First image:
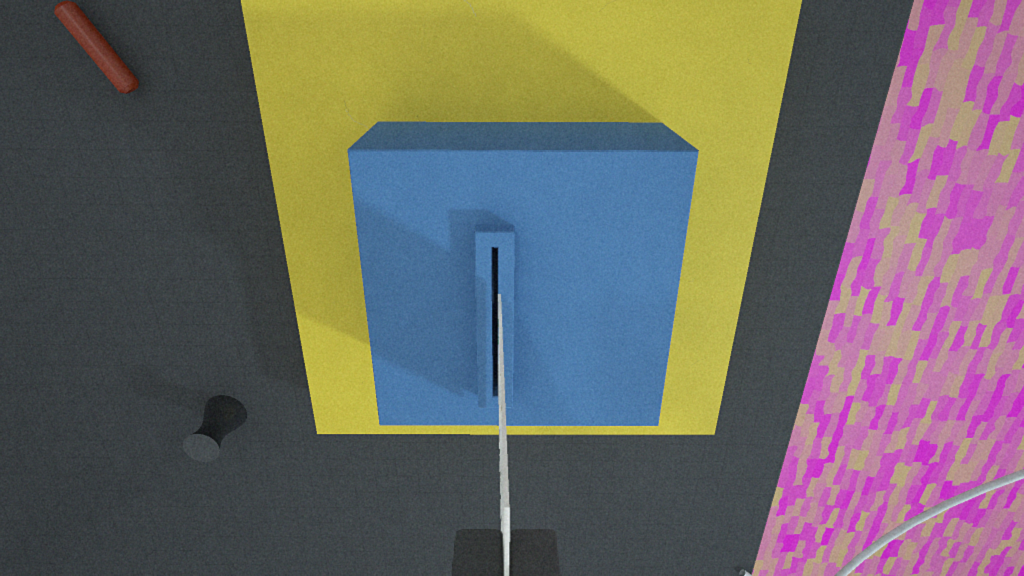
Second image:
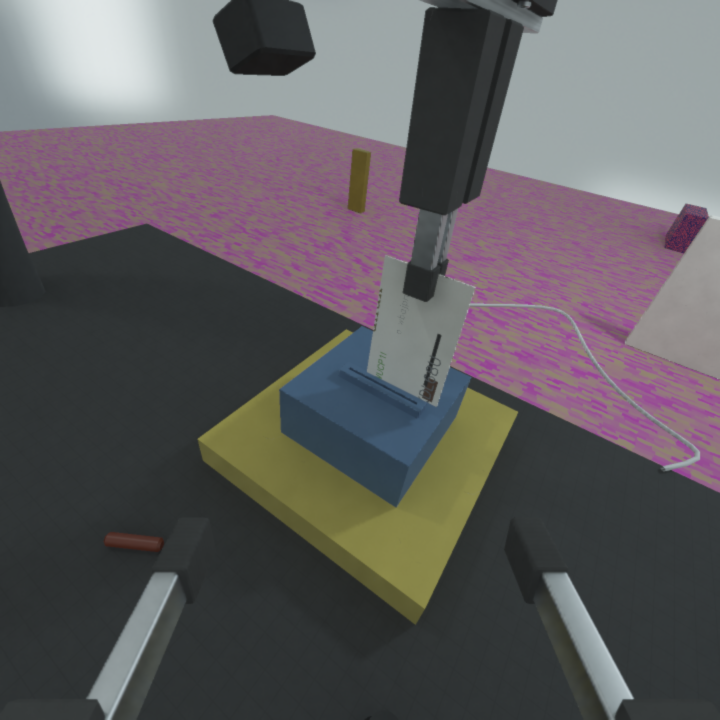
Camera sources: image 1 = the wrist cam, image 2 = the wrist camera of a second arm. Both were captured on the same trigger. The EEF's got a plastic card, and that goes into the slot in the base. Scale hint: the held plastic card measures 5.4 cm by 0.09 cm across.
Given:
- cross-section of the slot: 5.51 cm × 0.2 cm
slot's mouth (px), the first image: (495, 326)
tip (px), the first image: (499, 367)
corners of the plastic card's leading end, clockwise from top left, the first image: (498, 297), (500, 297), (501, 430), (498, 430)
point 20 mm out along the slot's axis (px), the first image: (493, 360)
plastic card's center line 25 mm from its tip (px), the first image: (501, 415)
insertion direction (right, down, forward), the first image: [0.00, -0.44, 0.90]
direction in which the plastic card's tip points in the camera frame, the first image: [-0.02, -0.43, 0.90]
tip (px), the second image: (400, 388)
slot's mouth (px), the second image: (381, 385)
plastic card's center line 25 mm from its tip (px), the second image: (407, 359)
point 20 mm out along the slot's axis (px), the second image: (386, 362)
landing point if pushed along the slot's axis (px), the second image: (399, 392)
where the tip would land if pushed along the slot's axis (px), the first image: (499, 361)
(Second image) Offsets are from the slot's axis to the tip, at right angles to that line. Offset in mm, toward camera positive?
3.5 mm
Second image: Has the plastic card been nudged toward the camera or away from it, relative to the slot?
Toward it
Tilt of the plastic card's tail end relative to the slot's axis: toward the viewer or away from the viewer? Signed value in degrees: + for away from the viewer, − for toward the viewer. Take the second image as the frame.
1.6
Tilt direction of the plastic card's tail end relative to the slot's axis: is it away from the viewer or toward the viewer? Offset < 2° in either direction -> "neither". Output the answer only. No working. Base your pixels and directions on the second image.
neither
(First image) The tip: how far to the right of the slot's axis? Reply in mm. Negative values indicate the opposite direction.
1.9
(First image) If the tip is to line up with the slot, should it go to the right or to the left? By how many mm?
1.9 mm left
